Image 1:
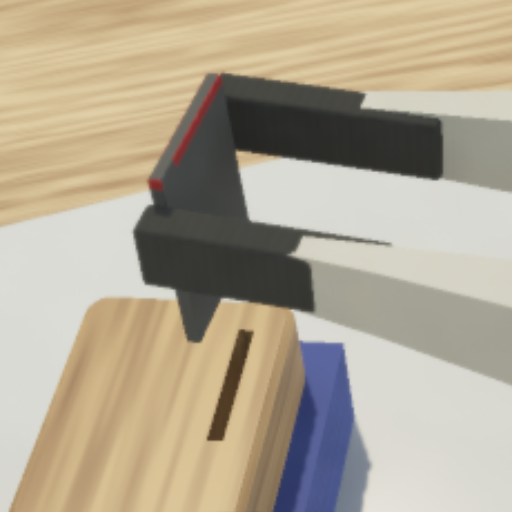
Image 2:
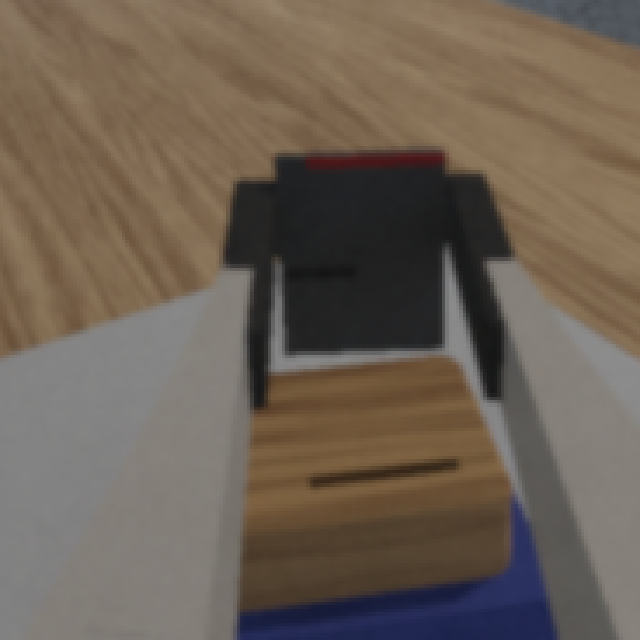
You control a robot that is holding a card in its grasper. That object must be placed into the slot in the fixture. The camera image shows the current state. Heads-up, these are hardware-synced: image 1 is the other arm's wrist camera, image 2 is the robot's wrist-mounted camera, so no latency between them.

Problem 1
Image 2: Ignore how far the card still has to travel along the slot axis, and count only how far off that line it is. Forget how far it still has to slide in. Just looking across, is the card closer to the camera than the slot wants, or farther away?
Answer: closer
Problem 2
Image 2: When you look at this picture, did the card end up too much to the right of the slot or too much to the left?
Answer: left
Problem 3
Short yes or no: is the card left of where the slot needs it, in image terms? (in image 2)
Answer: Yes
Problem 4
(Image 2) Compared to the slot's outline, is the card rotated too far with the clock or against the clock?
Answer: with
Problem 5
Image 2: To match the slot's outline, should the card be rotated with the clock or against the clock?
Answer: against
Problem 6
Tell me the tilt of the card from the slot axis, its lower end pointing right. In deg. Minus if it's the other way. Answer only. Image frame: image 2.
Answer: 0
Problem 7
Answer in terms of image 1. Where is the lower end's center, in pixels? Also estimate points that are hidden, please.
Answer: (220, 287)
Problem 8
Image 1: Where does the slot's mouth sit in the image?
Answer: (231, 383)
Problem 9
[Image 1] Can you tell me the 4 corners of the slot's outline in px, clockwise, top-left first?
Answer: (238, 329), (254, 330), (223, 441), (206, 440)
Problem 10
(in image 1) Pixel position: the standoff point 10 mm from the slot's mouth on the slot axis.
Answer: (221, 342)
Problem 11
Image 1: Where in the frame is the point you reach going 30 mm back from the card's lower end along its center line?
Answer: (187, 135)
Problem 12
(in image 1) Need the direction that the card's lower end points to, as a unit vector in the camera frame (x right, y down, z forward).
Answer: [0.09, 0.71, 0.69]
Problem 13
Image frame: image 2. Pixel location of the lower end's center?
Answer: (364, 349)
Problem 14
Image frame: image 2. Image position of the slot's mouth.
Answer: (384, 473)
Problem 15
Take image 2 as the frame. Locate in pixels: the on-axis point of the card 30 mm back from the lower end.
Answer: (359, 165)
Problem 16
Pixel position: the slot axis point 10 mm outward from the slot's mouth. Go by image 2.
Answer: (383, 421)
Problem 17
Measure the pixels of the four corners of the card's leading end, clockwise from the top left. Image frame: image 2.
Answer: (284, 348), (443, 342), (445, 350), (284, 356)
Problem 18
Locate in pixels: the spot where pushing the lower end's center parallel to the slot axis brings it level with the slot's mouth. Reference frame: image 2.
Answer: (368, 490)
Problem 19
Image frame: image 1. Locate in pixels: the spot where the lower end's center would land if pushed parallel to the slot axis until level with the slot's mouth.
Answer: (245, 399)
